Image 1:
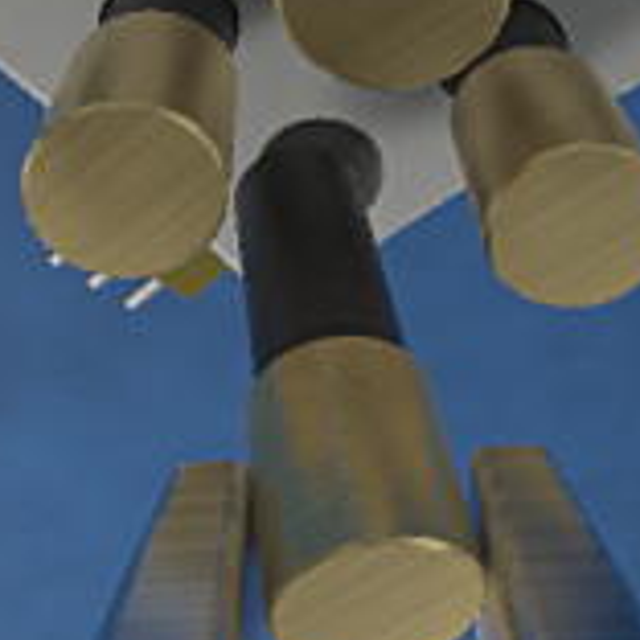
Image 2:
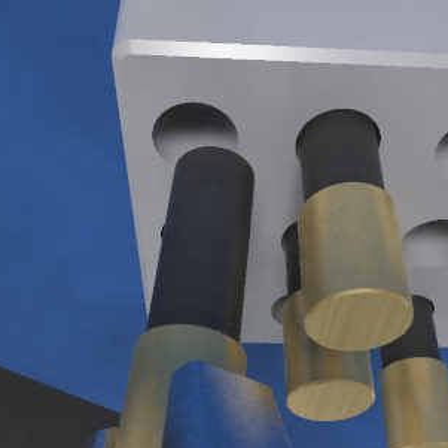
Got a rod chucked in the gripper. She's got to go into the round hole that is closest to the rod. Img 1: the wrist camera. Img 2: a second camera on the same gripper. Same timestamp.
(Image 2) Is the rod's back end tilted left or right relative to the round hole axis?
left
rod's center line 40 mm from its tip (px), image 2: (191, 345)
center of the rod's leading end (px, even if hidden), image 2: (215, 170)
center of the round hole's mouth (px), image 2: (195, 139)
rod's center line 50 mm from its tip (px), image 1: (351, 472)
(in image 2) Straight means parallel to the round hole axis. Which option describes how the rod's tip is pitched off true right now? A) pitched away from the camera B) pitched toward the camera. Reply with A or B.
B
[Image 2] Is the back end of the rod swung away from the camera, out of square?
Yes
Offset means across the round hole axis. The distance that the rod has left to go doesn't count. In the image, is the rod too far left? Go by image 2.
No
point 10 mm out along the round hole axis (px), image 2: (193, 173)
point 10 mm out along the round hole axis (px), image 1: (322, 210)
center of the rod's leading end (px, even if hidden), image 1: (295, 191)
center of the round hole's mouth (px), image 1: (319, 174)
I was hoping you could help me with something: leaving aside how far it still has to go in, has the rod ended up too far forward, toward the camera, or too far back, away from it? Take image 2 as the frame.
forward
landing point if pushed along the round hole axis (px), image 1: (294, 157)
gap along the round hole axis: 10 mm
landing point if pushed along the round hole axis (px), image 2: (216, 137)
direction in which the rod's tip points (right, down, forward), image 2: [0.08, -0.87, 0.48]
